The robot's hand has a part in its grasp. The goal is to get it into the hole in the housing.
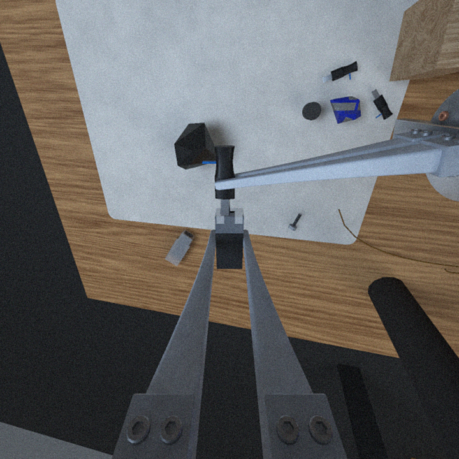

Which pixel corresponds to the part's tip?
[225, 215]
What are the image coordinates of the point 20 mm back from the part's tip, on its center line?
[224, 183]
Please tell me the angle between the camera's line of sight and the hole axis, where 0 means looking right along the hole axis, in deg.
66.5
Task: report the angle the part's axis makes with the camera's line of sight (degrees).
67.0
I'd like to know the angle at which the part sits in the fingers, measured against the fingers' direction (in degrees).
80.4
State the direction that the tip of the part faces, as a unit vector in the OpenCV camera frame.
[0.00, 0.89, 0.45]
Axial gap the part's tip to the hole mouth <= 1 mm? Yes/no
yes
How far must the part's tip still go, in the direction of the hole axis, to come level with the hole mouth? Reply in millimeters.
0.2 mm
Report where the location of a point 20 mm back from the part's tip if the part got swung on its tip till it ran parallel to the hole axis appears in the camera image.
[224, 183]
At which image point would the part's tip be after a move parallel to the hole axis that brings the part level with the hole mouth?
[225, 215]
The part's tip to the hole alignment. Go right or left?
right
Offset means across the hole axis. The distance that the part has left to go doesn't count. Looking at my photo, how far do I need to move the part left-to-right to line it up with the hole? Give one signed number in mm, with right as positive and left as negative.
+2.7 mm
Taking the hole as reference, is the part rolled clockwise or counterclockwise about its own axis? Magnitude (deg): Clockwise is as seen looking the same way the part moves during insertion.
Unclear from this view: somewhere between 43.0° clockwise and 5.0° counterclockwise. I'd look again from closer, or from another side.
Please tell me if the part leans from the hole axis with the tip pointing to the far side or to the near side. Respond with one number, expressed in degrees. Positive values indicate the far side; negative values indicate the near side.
-1.3
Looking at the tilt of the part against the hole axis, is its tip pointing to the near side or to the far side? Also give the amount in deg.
1.3° to the near side
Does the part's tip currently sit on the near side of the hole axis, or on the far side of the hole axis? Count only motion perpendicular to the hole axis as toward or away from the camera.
near side
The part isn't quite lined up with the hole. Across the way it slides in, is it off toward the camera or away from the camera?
toward
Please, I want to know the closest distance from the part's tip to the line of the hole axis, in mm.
5.9
